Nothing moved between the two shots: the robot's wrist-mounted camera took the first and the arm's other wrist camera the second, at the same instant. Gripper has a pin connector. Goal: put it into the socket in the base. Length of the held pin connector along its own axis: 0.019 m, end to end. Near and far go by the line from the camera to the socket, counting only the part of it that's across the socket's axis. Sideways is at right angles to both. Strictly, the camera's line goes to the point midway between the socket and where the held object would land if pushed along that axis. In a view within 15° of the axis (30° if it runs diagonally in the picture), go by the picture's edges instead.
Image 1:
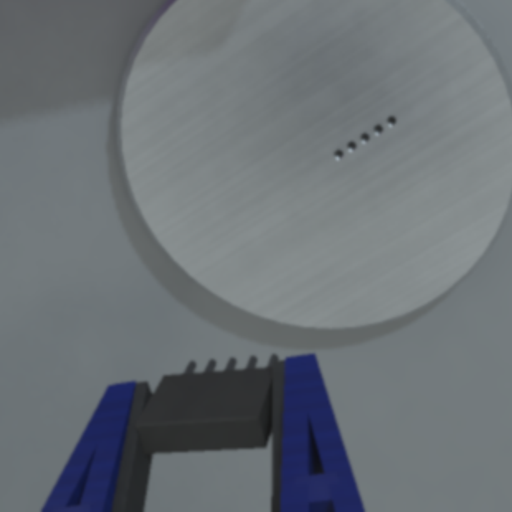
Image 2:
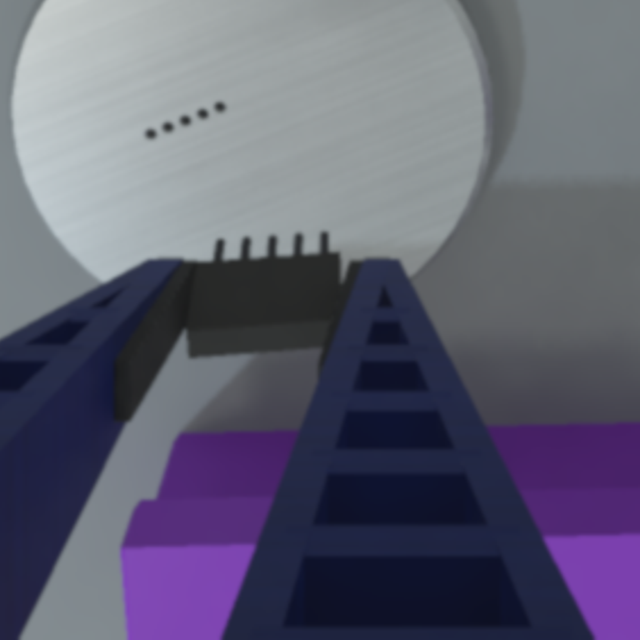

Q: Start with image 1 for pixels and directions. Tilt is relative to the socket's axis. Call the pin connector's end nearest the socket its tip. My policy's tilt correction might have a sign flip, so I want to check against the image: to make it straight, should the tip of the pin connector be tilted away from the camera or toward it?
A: The tip should be tilted toward the camera.

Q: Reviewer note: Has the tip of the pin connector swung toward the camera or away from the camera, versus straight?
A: The tip has swung 3° away from the camera.

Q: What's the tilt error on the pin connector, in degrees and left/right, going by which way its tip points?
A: 7° right

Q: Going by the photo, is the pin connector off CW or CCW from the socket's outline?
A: It's off 22° CW.

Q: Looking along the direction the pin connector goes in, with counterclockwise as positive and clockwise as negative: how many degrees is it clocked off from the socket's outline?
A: -22°

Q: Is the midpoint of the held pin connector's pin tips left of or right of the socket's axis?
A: Left

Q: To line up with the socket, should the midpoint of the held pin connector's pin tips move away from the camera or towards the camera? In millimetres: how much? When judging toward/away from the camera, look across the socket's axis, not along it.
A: Towards, 18.7 mm
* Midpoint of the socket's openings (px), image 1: [365, 137]
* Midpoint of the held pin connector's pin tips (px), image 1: [233, 361]
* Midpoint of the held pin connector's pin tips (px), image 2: [272, 238]
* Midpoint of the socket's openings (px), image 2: [185, 120]
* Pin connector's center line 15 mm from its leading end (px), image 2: [266, 315]
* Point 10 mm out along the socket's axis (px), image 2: [173, 147]
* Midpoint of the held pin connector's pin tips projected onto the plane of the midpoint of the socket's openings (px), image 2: [317, 64]
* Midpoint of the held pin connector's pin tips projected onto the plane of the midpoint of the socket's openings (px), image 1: [268, 203]

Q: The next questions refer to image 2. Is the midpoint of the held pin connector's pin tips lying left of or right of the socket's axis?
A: Right

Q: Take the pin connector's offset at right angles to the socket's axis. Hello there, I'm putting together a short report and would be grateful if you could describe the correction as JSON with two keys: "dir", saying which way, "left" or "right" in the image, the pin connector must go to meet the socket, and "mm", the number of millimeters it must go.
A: {"dir": "left", "mm": 19.2}
